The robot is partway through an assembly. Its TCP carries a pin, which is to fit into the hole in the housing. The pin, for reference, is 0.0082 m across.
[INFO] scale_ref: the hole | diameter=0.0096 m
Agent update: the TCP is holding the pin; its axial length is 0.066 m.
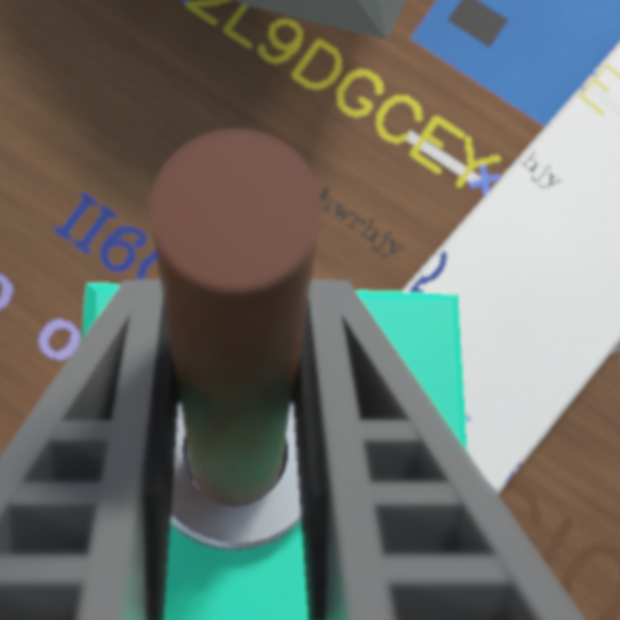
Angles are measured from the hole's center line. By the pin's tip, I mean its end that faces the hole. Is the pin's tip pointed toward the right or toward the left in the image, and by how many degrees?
Toward the right, 7°
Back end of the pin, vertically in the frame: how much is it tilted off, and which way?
2°, up
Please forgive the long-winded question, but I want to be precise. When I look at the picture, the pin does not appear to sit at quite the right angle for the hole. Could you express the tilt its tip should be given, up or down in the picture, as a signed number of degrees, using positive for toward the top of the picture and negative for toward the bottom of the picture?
+2°
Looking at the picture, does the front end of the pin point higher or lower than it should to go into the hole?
lower
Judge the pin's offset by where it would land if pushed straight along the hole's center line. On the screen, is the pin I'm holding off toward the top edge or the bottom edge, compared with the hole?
bottom
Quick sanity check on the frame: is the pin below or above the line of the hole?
Below
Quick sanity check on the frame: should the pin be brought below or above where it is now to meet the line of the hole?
Above
